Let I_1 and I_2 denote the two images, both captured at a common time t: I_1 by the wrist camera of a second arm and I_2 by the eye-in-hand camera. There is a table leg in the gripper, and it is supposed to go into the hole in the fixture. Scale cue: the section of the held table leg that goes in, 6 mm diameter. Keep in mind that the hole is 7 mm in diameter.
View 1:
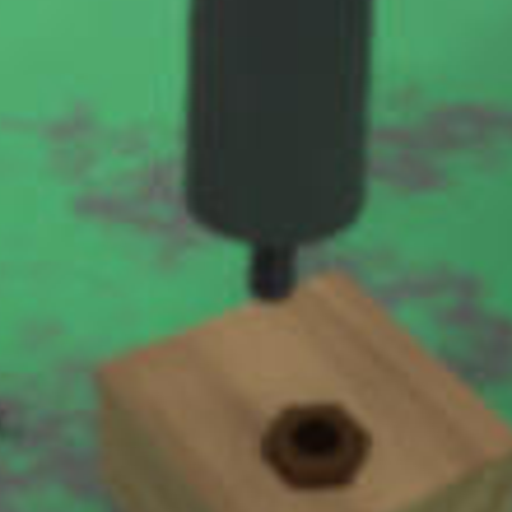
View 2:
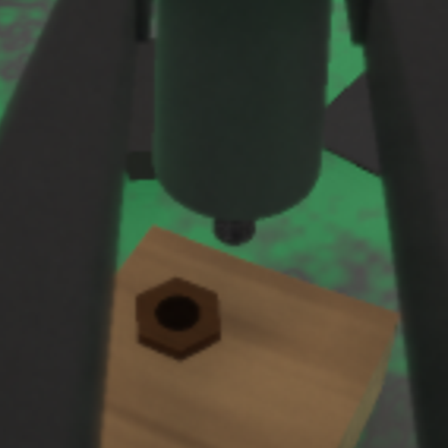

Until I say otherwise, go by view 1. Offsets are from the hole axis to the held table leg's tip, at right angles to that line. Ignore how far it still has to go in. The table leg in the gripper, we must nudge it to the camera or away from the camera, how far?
To the camera, 4.0 mm.

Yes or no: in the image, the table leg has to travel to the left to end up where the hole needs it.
No
